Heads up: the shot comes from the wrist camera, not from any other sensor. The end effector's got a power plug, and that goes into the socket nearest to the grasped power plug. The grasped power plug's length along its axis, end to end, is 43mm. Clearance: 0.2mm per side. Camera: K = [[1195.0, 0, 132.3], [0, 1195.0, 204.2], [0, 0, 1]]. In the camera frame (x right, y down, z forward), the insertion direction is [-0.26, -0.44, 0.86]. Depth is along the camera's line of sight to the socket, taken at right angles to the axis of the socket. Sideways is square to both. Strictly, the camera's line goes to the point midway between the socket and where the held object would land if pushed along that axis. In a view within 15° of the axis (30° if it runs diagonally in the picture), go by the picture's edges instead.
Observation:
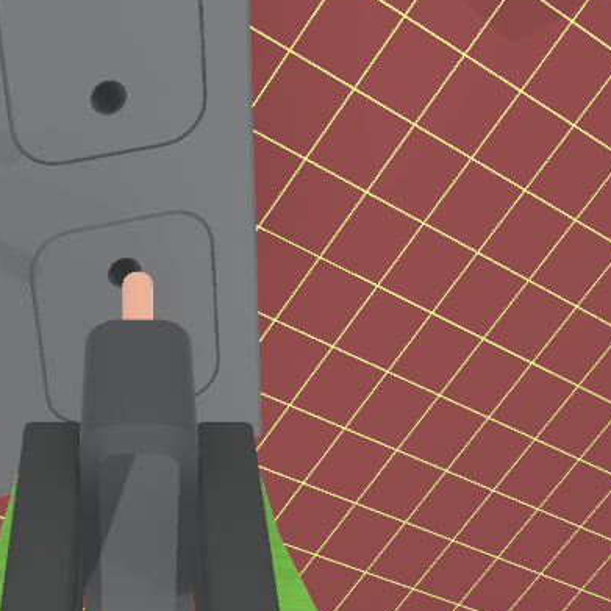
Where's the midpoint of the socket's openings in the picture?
(128, 321)
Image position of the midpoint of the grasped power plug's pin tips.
(137, 332)
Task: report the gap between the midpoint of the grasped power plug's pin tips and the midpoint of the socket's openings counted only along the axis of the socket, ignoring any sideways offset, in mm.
15.3 mm
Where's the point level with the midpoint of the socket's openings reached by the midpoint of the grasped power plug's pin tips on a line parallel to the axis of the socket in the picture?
(113, 281)
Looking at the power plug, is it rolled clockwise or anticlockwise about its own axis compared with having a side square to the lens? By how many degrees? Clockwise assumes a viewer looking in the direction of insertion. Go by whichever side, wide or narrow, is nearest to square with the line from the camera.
0 deg
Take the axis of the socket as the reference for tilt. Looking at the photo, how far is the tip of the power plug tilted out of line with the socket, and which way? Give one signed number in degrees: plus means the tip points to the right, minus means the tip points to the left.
16°
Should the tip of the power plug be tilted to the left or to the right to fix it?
The tip should be tilted to the left.
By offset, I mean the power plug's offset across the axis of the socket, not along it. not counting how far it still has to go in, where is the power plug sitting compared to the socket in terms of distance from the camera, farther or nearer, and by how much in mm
nearer, 8.4 mm
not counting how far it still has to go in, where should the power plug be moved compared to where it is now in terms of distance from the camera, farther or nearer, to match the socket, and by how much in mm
farther, 8.4 mm
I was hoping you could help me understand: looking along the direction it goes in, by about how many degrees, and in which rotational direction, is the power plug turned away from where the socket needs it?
4° clockwise
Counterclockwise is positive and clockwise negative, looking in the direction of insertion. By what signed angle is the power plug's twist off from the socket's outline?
-4°
